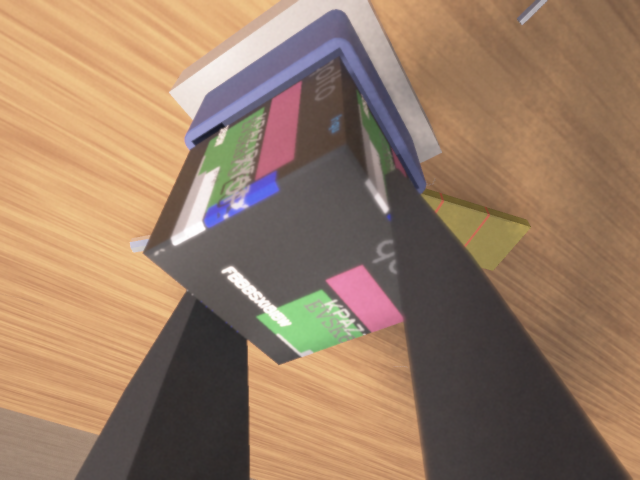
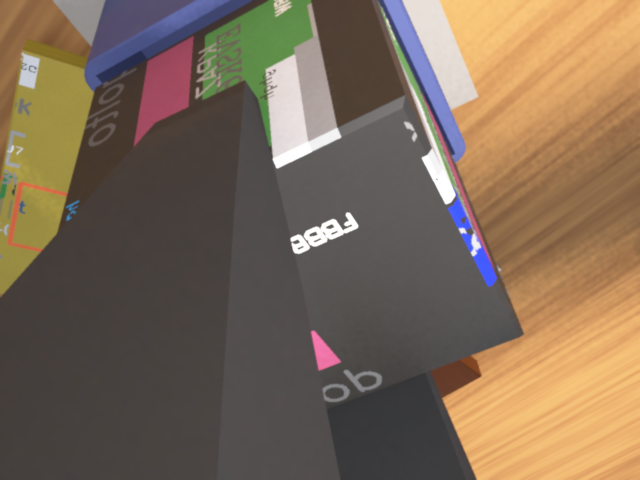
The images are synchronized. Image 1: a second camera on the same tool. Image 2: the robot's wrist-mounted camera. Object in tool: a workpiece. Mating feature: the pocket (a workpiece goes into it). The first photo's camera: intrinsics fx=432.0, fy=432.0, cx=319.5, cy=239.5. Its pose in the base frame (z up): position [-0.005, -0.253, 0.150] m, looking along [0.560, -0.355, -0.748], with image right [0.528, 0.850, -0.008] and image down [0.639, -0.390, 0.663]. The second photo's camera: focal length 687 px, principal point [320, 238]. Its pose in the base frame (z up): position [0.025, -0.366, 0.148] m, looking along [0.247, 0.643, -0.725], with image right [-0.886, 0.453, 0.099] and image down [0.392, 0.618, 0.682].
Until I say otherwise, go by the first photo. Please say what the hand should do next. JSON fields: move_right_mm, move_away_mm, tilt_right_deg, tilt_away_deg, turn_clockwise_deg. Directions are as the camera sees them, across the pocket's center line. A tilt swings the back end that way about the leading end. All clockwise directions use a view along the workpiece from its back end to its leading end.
{"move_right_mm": 0.0, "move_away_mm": -0.2, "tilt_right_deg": 0, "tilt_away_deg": 0, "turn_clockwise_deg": 0}
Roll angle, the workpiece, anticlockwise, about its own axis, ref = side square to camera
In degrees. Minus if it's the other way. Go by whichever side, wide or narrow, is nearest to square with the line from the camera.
35
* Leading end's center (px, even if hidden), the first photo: [309, 171]
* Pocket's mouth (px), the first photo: [309, 165]
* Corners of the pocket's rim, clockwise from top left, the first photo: [191, 141], [339, 46], [419, 188], [288, 249]
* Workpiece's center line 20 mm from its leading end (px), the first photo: [307, 210]
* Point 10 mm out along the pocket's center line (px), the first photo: [308, 183]
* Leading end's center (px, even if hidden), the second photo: [289, 126]
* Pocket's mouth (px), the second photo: [289, 117]
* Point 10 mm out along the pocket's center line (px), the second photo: [292, 147]
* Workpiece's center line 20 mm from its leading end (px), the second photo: [296, 191]
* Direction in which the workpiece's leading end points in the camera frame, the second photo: [-0.10, -0.68, 0.72]
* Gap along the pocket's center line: 0.0032 m
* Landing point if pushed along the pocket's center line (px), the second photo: [288, 117]
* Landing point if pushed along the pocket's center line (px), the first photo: [309, 166]
